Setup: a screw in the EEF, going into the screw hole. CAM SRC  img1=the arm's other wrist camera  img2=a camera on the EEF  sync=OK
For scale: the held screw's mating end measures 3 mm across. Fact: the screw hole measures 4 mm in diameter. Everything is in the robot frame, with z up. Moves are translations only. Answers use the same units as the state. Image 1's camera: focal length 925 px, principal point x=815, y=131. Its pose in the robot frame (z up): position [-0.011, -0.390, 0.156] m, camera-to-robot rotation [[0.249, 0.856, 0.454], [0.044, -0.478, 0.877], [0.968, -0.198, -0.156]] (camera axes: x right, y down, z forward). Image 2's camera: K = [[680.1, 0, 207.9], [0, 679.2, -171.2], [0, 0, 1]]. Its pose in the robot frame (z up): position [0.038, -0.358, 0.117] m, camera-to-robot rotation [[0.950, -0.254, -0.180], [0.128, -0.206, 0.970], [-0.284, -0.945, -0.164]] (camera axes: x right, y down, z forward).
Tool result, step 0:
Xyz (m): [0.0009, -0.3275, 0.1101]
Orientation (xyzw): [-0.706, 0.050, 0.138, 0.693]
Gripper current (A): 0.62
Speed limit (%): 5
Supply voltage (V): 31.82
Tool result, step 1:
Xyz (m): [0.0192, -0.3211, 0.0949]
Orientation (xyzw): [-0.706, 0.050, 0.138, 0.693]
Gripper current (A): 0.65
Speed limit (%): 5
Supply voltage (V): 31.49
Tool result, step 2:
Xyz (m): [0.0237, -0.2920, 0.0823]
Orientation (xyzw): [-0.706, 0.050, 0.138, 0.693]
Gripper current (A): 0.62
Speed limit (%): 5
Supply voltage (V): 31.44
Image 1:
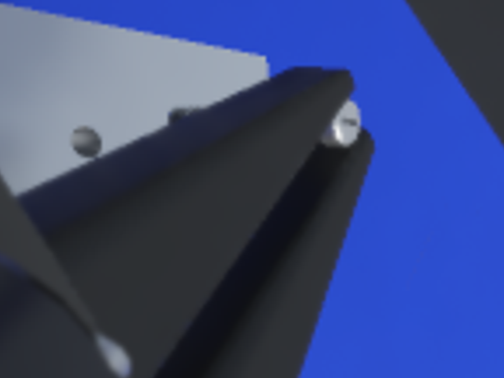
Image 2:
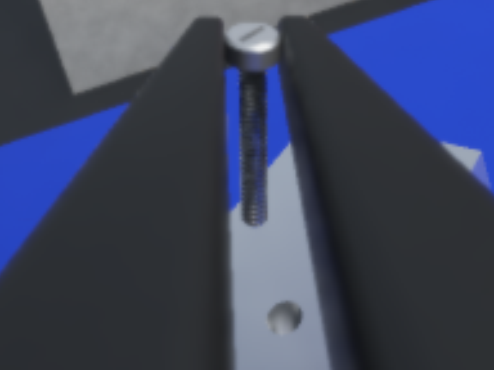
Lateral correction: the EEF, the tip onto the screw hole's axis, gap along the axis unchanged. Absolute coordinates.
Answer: [0.0238, -0.2929, 0.0823]

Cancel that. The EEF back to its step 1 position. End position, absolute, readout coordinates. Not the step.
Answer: [0.0192, -0.3211, 0.0949]

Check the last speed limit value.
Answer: 5%
